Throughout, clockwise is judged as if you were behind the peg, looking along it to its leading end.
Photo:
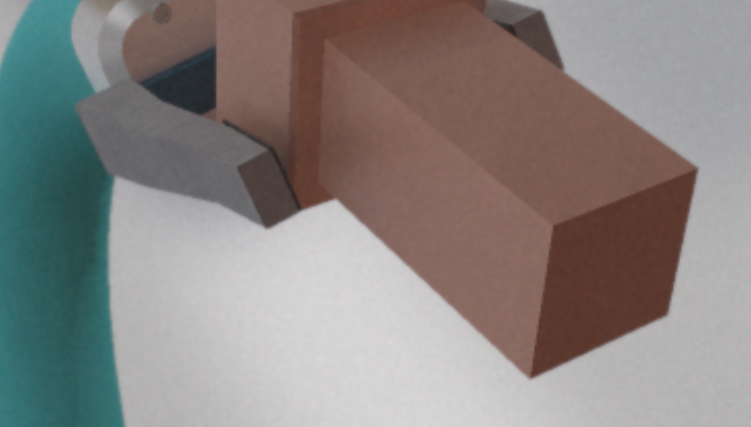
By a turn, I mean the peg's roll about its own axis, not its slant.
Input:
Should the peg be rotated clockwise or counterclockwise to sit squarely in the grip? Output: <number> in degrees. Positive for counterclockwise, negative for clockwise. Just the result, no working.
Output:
-17
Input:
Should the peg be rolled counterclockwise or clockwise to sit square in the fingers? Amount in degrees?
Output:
Clockwise, 17°
